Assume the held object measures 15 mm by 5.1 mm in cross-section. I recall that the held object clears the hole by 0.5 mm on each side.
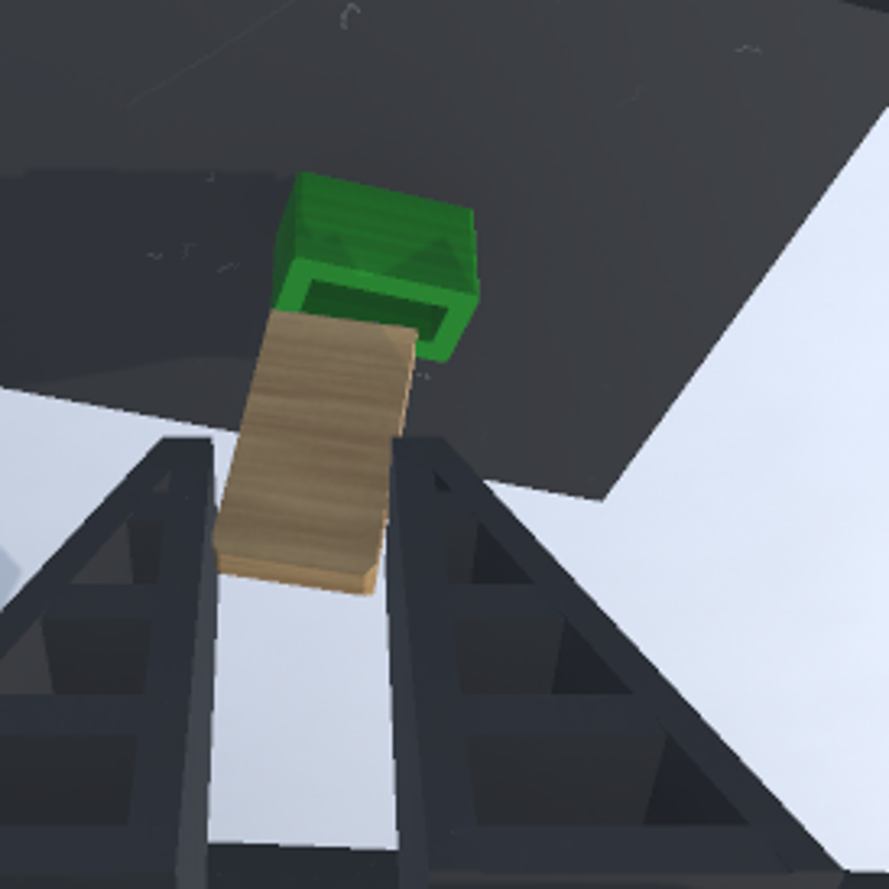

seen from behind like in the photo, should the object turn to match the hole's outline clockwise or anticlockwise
clockwise
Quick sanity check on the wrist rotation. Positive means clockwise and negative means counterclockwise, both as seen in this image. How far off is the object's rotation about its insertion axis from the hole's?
-15°
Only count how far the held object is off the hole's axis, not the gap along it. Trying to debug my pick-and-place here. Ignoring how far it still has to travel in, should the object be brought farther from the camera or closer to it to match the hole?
Farther
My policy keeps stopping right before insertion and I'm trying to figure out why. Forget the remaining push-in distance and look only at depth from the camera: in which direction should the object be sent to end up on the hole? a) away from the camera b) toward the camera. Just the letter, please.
a
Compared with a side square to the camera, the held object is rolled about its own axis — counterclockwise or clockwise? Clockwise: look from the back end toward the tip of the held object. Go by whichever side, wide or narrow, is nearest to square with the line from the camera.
Counterclockwise
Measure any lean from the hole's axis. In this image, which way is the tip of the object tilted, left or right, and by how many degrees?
Right, 9 degrees
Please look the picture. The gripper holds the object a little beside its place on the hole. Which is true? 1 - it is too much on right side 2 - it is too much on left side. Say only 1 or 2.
2
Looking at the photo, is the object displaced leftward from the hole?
Yes
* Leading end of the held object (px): [344, 330]
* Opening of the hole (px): [373, 311]
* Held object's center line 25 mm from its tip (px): [301, 530]
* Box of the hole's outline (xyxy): [297, 278, 449, 343]
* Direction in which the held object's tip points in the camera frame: [0.18, -0.76, 0.63]
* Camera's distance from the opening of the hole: 16.6 cm
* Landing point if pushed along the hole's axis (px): [345, 253]
